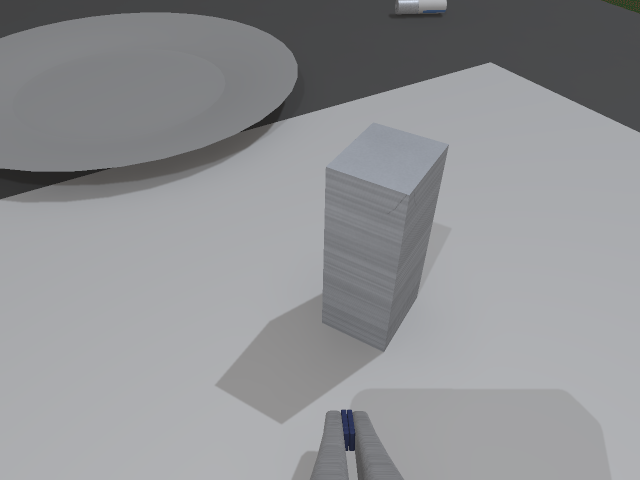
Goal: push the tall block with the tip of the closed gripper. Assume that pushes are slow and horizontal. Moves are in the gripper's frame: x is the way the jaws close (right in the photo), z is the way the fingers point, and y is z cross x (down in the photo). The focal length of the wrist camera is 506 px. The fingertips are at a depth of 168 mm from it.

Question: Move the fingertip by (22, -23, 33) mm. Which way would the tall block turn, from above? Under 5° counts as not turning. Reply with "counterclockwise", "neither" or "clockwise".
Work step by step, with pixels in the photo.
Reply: The push goes from (346, 417) to (400, 323).
In the photo, it goes mostly up.
The center of mass is at (378, 242). Projected to the push's height, it's at (373, 288).
The push's line passes right of the center of mass.
Pushing up, right of the center of mass, turns it counterclockwise.
Answer: counterclockwise

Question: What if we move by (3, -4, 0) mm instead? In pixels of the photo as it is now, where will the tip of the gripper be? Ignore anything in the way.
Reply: (356, 406)

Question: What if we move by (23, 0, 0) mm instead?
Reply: (415, 418)
